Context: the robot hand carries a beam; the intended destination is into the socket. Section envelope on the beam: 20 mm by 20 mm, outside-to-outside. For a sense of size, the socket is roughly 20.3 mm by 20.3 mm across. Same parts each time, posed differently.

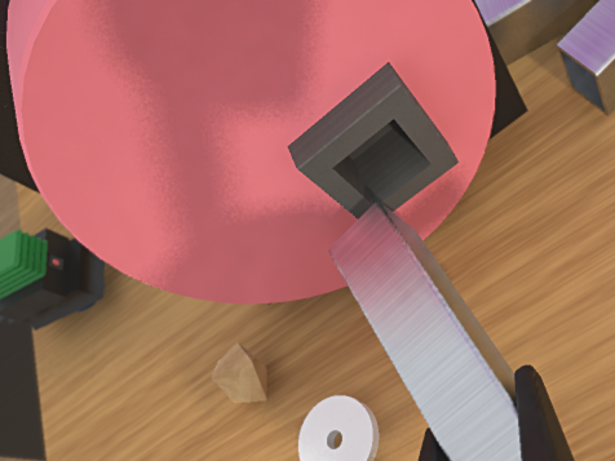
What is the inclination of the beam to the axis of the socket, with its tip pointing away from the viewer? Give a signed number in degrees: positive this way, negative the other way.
2.8

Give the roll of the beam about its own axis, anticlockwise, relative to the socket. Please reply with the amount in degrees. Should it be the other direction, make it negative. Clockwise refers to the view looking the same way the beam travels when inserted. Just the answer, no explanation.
3.6

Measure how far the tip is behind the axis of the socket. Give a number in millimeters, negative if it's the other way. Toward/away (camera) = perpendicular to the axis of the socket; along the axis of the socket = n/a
12

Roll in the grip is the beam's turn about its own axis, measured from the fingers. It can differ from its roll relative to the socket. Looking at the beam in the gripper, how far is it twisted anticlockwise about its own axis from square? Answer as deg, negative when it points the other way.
0.0

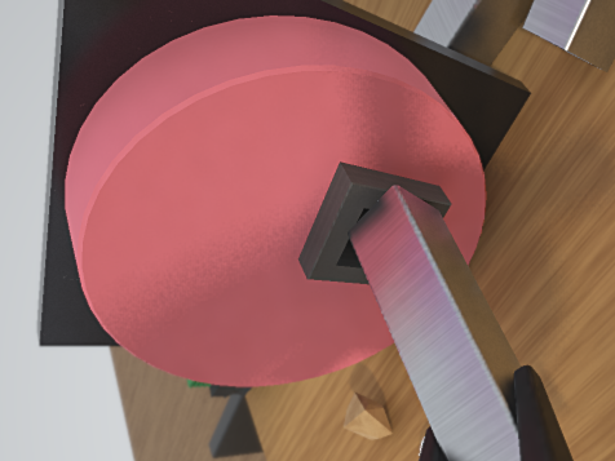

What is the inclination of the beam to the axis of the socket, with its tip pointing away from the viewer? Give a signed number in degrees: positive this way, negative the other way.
-2.7

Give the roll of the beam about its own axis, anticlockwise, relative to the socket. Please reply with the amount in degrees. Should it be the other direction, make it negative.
-16.6

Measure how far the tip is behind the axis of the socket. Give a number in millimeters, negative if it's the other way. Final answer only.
-5

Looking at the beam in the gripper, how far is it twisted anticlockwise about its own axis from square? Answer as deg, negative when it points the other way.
7.5

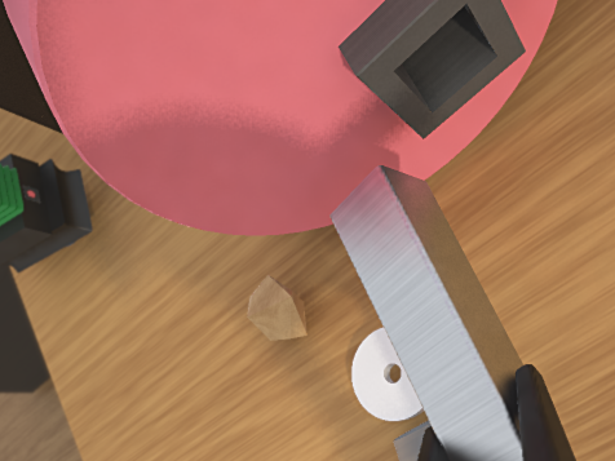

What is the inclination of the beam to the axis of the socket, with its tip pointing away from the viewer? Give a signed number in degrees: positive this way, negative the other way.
0.0

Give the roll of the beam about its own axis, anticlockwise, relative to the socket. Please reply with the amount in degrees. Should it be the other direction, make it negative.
12.2

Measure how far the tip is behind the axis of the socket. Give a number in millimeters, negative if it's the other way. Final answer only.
13

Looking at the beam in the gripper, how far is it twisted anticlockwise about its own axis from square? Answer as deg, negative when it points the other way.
12.2
